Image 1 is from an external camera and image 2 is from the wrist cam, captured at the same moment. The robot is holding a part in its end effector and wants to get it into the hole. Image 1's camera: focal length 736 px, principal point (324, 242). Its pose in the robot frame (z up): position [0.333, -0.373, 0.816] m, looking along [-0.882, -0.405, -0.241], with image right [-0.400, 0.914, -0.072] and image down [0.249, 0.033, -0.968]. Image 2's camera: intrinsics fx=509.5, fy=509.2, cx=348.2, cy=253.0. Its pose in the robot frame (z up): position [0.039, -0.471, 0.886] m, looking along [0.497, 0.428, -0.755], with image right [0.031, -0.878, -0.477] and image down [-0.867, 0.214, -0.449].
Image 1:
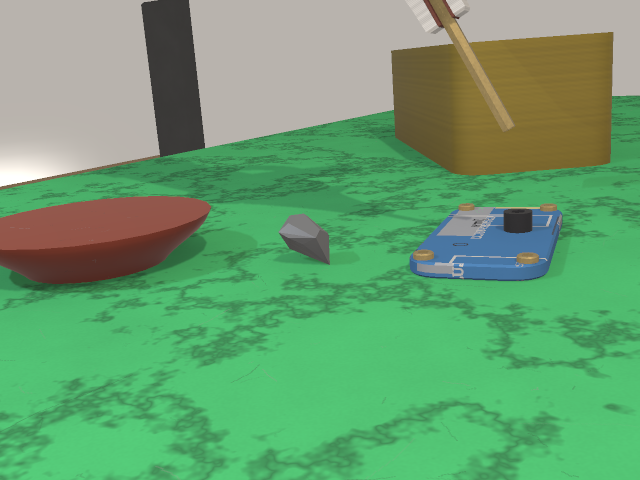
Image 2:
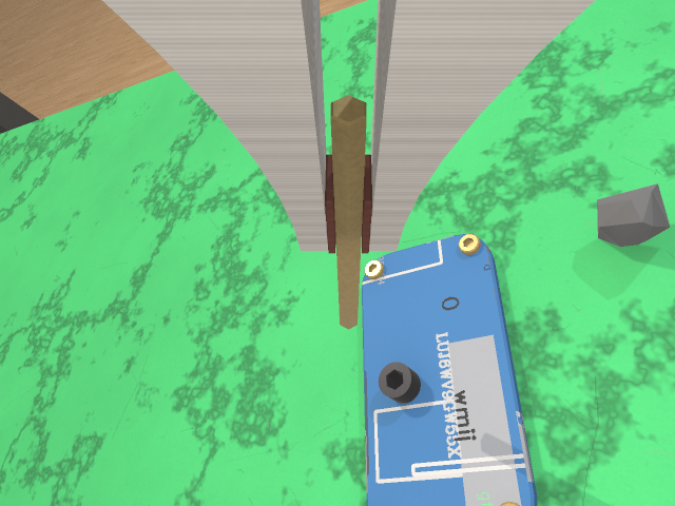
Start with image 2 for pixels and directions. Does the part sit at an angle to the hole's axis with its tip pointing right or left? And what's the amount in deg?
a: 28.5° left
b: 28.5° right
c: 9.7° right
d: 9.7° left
a
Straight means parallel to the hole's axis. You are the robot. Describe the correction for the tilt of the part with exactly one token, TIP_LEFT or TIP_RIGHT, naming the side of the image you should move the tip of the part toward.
TIP_RIGHT
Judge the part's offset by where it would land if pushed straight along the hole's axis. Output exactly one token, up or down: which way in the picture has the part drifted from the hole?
up
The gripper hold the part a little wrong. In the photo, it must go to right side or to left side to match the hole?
Left side
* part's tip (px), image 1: (509, 129)
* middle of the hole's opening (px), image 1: (517, 211)
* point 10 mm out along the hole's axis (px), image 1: (517, 182)
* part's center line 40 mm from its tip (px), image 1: (450, 24)
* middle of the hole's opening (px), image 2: (394, 379)
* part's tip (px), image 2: (348, 320)
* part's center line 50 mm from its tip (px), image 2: (348, 197)
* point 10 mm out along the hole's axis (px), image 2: (378, 369)
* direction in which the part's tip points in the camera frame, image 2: [0.00, 0.47, 0.88]
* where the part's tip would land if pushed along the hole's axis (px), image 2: (398, 357)
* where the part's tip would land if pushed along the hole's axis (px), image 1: (510, 214)
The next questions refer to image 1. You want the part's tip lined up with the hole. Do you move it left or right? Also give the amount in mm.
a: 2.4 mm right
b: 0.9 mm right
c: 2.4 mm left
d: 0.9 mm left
a
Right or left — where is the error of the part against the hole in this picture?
Left
